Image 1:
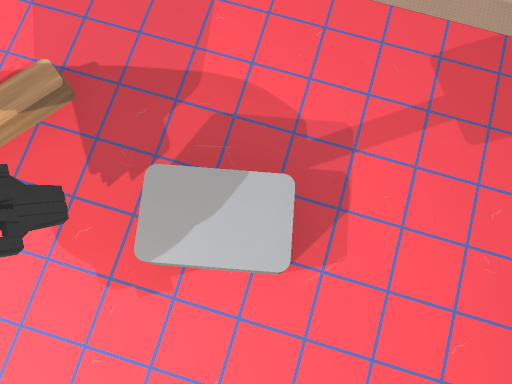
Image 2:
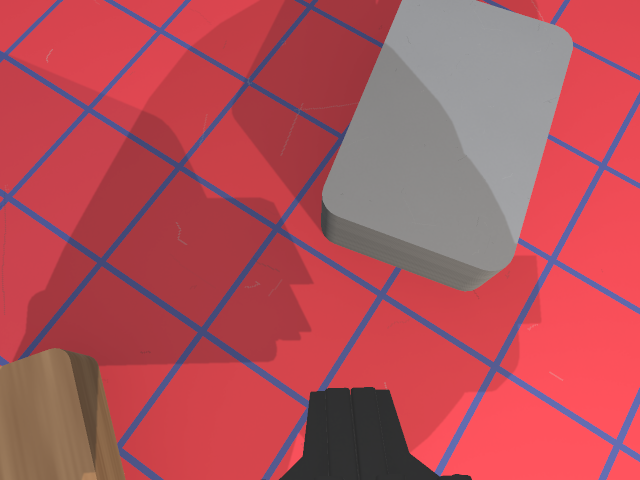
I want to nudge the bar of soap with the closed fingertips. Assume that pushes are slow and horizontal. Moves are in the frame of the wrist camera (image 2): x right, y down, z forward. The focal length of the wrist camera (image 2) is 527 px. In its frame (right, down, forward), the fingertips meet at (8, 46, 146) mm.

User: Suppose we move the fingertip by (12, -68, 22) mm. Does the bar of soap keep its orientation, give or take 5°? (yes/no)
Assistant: no

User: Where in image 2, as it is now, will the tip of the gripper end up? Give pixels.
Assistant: (384, 171)

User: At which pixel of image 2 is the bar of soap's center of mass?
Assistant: (444, 135)

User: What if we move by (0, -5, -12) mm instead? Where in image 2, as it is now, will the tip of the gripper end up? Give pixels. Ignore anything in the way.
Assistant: (352, 398)
